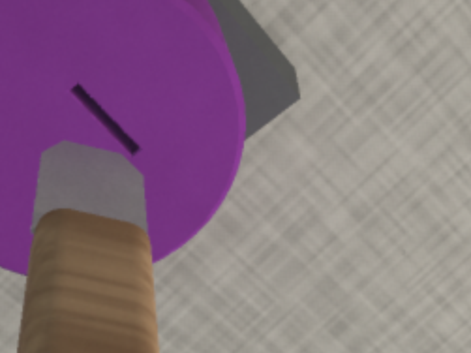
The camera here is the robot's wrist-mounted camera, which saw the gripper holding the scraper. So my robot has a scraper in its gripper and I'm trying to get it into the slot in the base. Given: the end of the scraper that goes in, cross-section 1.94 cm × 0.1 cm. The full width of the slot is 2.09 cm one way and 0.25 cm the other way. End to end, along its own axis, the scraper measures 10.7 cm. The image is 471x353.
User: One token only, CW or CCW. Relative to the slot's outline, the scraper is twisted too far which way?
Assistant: CCW
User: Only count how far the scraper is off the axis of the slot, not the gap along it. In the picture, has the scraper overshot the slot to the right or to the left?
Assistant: It has overshot to the left.
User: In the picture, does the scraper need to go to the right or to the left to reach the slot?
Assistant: It needs to go to the right.
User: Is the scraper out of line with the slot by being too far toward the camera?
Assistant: Yes
